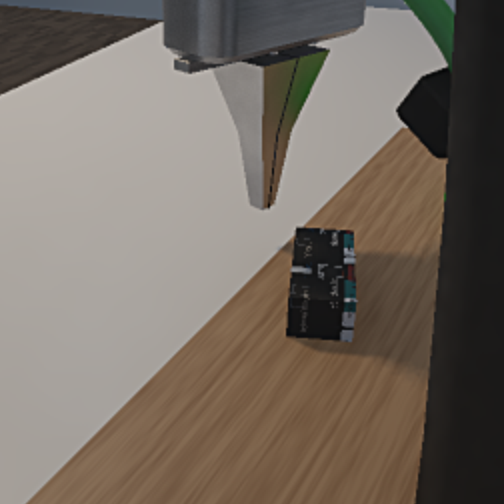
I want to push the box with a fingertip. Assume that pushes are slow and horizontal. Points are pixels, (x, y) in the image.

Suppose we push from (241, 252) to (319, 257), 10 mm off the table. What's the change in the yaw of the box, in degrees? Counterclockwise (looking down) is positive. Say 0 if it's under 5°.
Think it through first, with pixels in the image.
In the image, it goes mostly right.
The center of mass is at (321, 280).
The push's line passes above the center of mass.
Pushing right, above the center of mass, turns it clockwise.
Answer: -24
